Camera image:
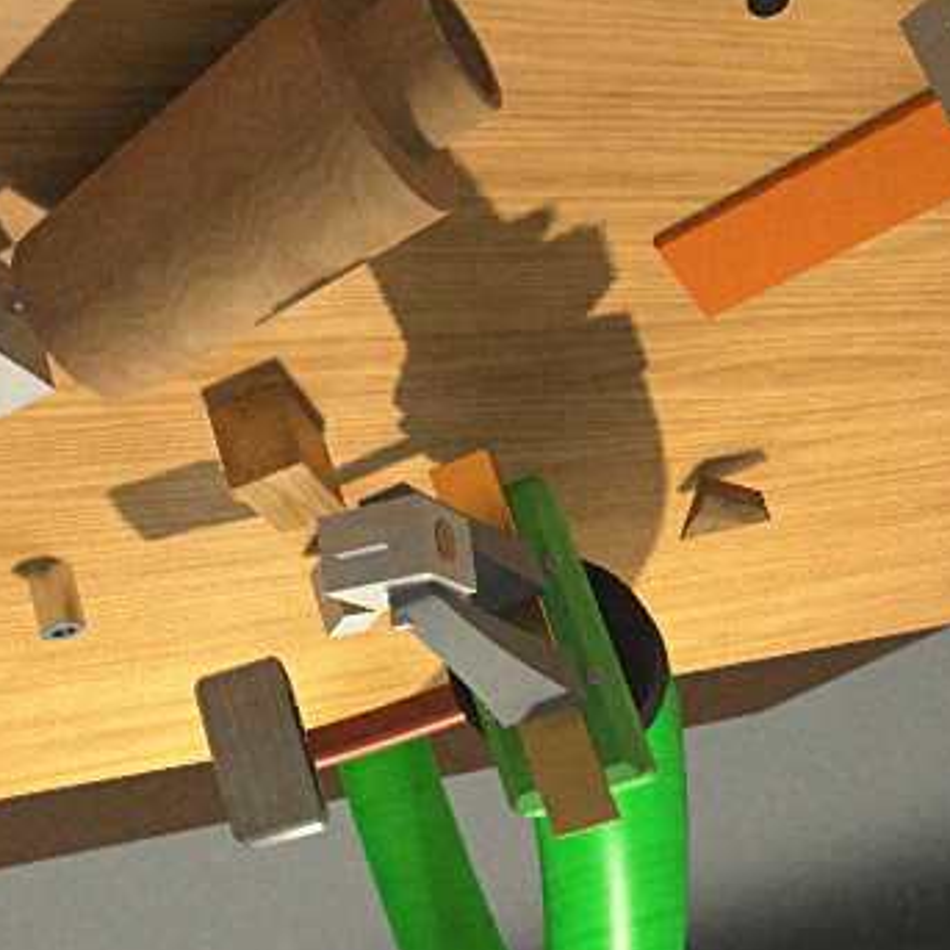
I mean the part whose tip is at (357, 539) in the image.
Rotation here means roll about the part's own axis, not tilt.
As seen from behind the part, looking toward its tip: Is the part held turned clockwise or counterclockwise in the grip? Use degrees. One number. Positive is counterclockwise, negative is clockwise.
+12
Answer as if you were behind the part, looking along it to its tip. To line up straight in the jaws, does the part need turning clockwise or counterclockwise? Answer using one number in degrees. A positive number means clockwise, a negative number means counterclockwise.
+12
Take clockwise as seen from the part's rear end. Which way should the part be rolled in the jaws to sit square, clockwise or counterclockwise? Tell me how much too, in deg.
clockwise, 12°
